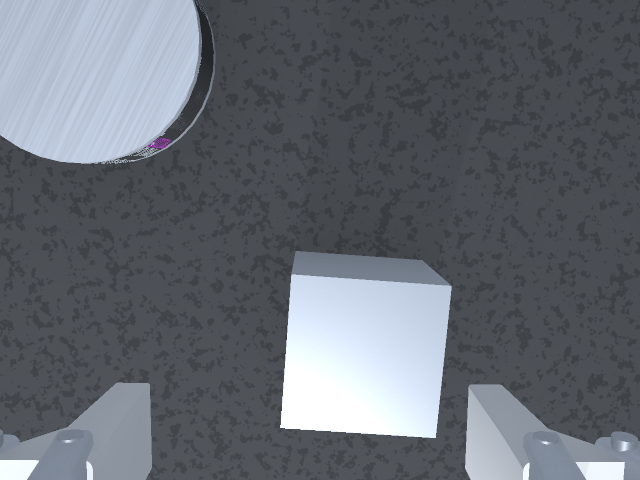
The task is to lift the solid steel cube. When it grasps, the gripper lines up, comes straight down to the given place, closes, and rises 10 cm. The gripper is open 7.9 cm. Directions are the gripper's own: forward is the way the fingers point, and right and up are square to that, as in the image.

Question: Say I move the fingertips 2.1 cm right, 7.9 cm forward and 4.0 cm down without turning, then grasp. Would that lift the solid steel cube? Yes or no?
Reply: No

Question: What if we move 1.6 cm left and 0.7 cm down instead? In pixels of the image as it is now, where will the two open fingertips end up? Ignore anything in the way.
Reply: (88, 451) and (404, 452)

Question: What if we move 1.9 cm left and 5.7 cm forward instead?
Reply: (139, 353) and (368, 355)

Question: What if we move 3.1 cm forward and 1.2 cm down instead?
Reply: (179, 420) and (439, 421)

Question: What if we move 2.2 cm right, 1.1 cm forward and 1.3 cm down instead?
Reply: (246, 453) and (536, 454)

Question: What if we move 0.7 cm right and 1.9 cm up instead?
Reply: (176, 354) and (496, 356)
